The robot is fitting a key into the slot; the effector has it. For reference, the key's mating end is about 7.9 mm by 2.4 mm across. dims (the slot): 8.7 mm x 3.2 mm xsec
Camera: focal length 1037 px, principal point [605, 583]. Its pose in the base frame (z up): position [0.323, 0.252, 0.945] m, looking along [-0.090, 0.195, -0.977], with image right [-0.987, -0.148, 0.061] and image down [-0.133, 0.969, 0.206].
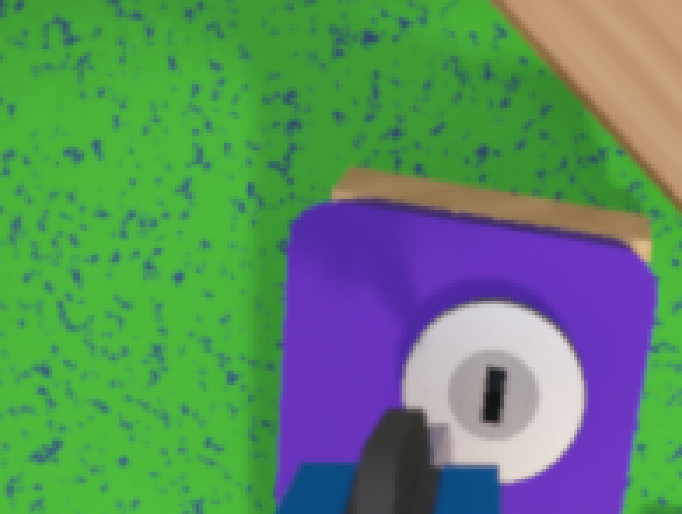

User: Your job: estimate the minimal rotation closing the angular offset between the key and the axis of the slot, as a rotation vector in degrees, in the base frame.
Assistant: [2, 0, 0]
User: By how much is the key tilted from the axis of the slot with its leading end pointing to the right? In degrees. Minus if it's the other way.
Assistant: 0
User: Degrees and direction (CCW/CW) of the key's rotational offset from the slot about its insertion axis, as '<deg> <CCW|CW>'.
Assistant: 8 CCW
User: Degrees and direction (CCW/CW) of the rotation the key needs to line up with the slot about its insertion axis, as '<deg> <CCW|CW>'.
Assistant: 8 CW
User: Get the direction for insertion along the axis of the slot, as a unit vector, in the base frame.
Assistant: [0.00, -0.17, -0.99]
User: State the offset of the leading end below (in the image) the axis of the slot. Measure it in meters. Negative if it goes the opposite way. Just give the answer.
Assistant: +0.0028
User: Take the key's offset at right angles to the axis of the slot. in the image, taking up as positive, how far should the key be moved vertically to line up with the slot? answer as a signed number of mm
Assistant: +2.8 mm
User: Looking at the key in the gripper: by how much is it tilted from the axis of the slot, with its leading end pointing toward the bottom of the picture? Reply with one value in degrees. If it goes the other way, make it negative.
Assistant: -2
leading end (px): [444, 446]
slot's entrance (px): [493, 395]
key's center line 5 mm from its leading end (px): [439, 457]
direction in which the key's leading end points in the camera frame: [-0.03, -0.40, 0.92]
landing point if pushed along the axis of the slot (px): [458, 414]
